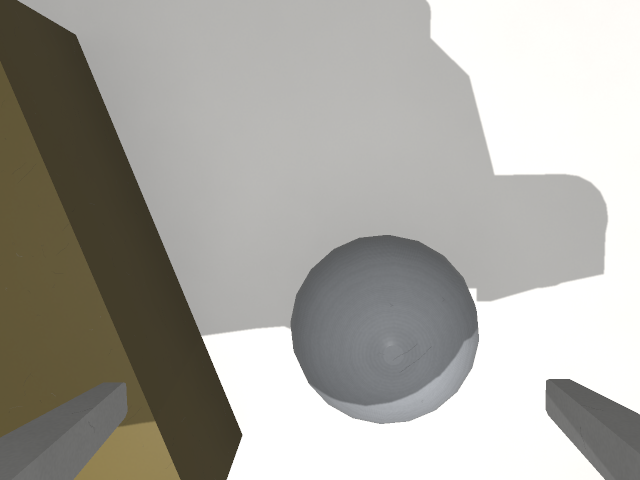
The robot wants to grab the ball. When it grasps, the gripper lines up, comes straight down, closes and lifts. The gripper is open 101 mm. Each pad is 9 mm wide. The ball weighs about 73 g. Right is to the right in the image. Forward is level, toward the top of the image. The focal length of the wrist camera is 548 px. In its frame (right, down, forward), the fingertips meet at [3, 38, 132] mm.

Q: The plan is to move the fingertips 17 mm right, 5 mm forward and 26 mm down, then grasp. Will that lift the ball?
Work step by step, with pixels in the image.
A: Open fingertips: [216, 346] and [570, 342]
Their height above the table: 58 mm
Way in: clear.
The fingers overlap it by 4 mm from their tips.
They meet a corner or a slope.
That's too steep for friction to hold.
Answer: No.

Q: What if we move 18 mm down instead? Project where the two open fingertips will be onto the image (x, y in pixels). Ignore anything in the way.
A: [151, 372] and [519, 369]

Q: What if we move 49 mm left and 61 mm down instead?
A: [54, 330] and [338, 327]

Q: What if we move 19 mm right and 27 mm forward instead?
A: [200, 287] and [630, 283]

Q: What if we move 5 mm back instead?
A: [127, 419] and [544, 416]

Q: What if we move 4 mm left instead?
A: [109, 397] and [527, 394]

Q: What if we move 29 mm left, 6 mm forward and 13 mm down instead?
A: [37, 353] and [416, 350]
